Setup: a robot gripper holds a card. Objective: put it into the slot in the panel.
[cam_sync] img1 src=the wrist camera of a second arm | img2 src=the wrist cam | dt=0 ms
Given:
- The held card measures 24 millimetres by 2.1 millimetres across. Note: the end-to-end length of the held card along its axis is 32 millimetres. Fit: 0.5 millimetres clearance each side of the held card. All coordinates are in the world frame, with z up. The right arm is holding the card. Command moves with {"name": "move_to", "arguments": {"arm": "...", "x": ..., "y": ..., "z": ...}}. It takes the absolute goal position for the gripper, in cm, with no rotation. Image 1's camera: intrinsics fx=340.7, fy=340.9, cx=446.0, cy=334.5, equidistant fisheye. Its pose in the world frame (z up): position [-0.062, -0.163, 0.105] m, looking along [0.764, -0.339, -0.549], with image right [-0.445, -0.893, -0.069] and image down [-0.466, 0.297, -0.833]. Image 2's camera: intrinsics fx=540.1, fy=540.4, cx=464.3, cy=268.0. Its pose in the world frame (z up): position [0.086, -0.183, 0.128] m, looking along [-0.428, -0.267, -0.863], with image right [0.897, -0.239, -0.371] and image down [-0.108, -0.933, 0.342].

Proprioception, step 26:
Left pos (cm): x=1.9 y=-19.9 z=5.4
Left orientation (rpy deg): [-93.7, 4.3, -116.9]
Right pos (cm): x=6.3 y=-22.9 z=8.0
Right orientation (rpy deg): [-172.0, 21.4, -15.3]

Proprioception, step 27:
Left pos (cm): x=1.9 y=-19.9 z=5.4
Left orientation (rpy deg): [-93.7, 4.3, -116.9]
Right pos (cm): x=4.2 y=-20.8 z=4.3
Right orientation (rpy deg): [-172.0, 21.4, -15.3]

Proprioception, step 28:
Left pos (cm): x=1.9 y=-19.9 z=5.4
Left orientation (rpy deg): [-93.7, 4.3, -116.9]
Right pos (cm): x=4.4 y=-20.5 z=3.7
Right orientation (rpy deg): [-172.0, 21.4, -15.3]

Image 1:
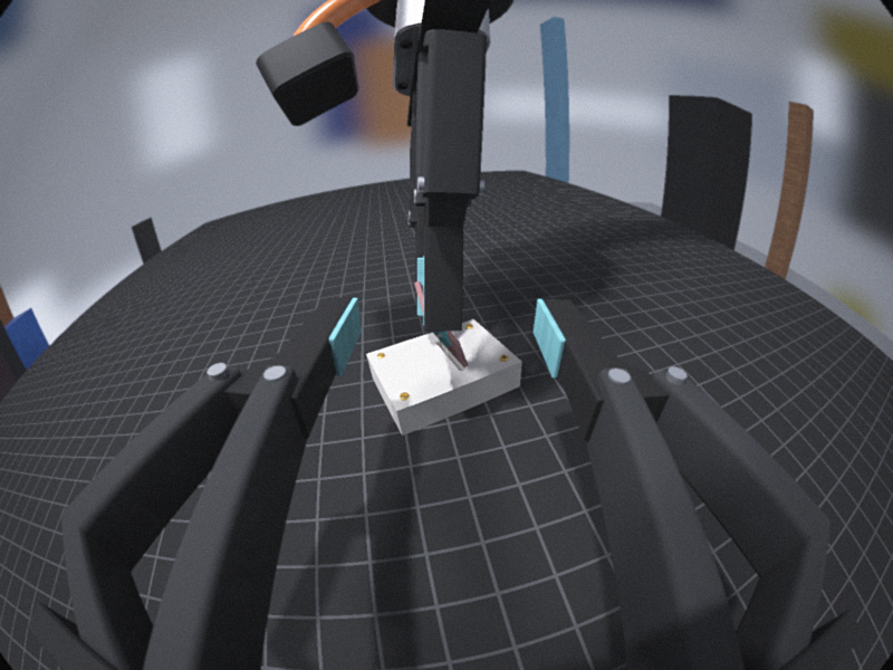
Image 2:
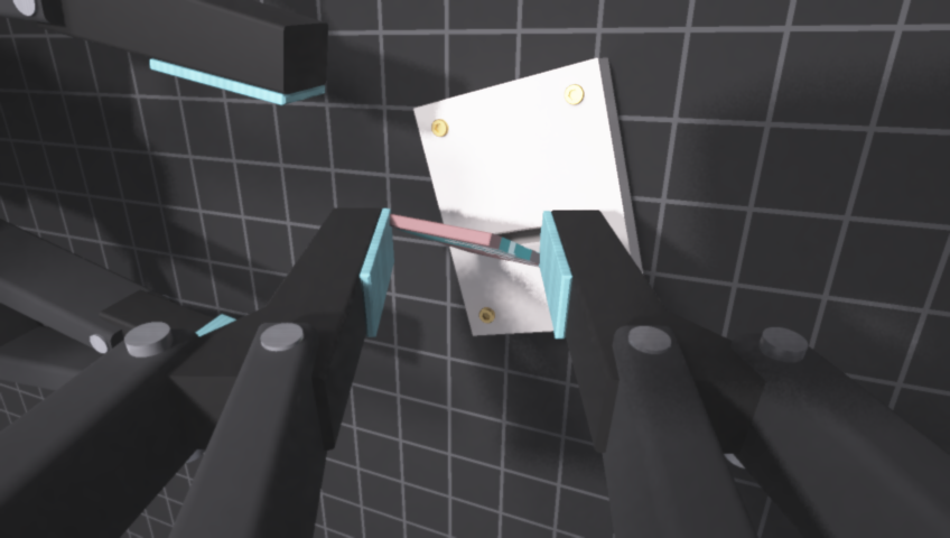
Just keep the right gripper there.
{"name": "move_to", "arguments": {"arm": "right", "x": 4.4, "y": -20.5, "z": 3.7}}
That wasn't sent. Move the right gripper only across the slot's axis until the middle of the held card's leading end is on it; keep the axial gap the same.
{"name": "move_to", "arguments": {"arm": "right", "x": 4.7, "y": -20.2, "z": 3.7}}
